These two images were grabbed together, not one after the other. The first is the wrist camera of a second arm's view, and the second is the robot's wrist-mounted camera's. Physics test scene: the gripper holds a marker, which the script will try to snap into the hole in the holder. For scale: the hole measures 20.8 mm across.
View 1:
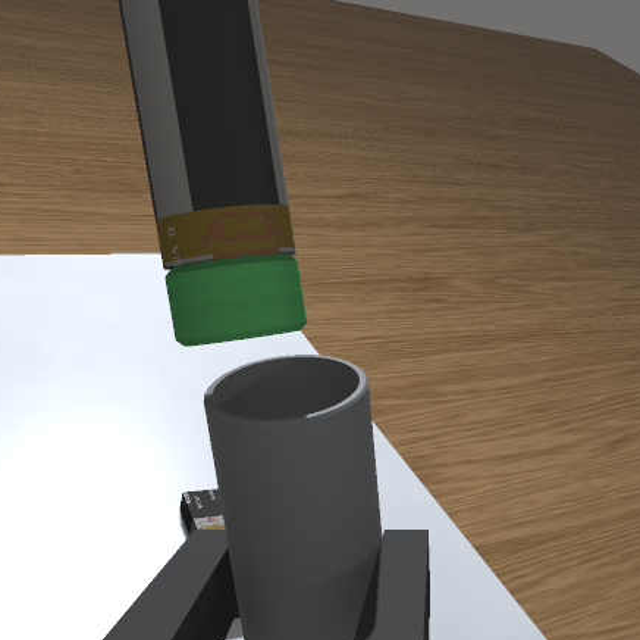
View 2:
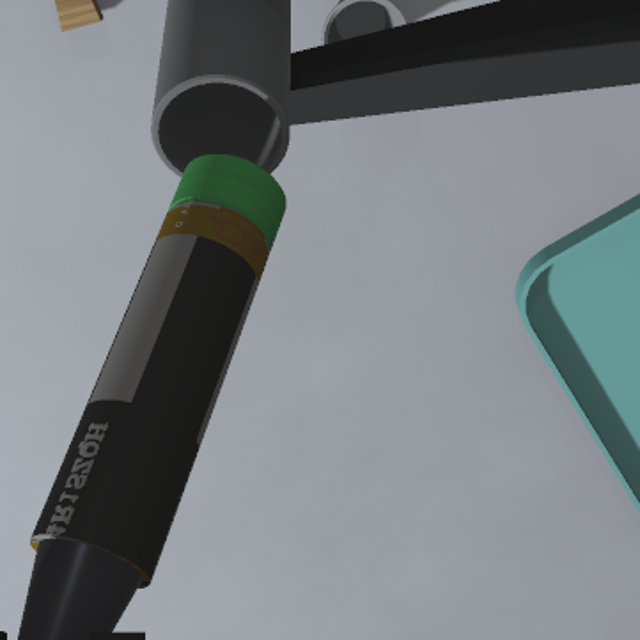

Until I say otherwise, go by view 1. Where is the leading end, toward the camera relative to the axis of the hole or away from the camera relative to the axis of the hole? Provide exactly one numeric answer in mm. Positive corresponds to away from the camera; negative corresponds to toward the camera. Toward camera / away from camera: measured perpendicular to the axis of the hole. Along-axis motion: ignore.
-0.2

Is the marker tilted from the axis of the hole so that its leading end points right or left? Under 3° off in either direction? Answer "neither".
neither

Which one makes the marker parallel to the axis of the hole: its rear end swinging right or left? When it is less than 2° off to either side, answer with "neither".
neither

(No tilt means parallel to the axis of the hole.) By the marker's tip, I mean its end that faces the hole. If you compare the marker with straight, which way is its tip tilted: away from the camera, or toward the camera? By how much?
Toward the camera, 20 degrees
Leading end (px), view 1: (243, 338)
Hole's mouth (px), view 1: (287, 385)
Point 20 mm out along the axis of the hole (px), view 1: (269, 252)
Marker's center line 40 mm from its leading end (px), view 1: (196, 44)
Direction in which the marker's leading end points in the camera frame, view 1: [0.13, 0.99, 0.09]
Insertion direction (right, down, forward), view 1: [0.02, 0.91, 0.42]
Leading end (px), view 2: (236, 186)
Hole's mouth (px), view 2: (220, 136)
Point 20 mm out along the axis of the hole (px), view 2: (214, 214)
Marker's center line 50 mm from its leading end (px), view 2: (134, 449)
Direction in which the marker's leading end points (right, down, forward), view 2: [0.28, -0.86, 0.43]
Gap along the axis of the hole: 8.1 mm
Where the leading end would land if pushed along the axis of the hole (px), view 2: (238, 155)
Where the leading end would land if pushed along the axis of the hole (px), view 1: (251, 391)
